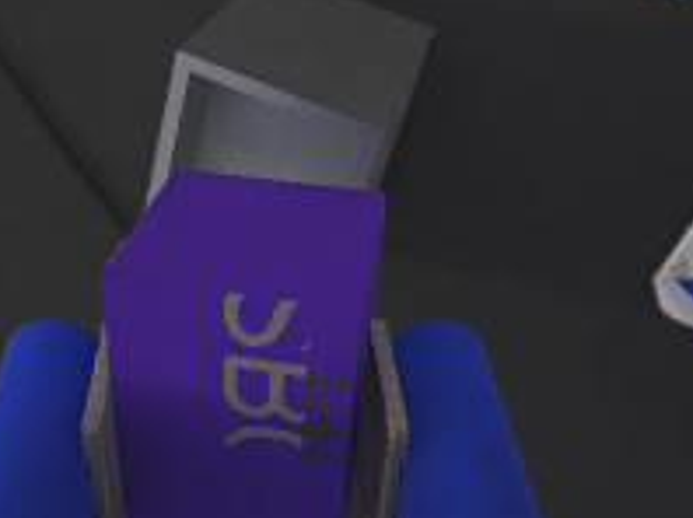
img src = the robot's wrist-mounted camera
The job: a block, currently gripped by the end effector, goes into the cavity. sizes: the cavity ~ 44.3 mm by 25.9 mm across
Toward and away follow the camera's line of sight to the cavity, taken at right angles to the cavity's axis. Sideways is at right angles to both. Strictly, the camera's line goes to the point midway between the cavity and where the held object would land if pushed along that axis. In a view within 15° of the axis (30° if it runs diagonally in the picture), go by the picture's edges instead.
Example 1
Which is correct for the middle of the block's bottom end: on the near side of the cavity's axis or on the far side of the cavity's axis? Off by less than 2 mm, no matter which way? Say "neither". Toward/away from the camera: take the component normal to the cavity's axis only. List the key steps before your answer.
Leading end at [273, 332], cavity at [241, 226]
Gap along the axis ≈ 21.1 mm
Pushed straight in, it lands at [321, 241]
Its miss has a component of 28.2 px to the near side
Scale that way ≈ 5.23 px/mm
Offset = 28.2 / 5.23 = 5.4 mm
Final answer: near side

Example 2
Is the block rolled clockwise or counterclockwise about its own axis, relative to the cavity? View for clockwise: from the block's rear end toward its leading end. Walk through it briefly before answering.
Across its leading end, its midline runs from [178, 318] to [371, 345]
Matched to the cavity, that would run from [180, 299] to [366, 364]
So it's rolled about 14° counterclockwise
Final answer: counterclockwise

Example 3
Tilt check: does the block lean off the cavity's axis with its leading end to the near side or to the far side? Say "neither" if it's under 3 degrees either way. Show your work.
If it were straight, the block would be seen about 45° from end-on
It's seen about 37° from end-on
Its rear end leans 45 - 37 = 8° to the near side, so its leading end points to the far side
Final answer: far side

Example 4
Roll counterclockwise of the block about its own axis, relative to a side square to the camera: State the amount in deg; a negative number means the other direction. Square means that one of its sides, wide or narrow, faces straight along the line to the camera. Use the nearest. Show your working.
Across its leading end, its midline runs from [178, 318] to [371, 345]
Square to the camera, that would run from [180, 299] to [366, 363]
So it's rolled about 14° counterclockwise
Final answer: 14

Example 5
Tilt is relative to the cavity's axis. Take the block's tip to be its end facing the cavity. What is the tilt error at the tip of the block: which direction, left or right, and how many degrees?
Left, 5°

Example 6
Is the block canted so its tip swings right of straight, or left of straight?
Left
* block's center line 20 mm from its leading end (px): [236, 433]
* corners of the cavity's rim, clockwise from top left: [189, 71], [363, 139], [285, 358], [143, 295]
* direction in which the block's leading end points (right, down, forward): [0.23, -0.34, 0.91]
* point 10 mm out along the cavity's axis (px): [215, 264]
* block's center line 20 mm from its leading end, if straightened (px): [213, 441]
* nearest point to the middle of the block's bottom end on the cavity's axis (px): [183, 312]
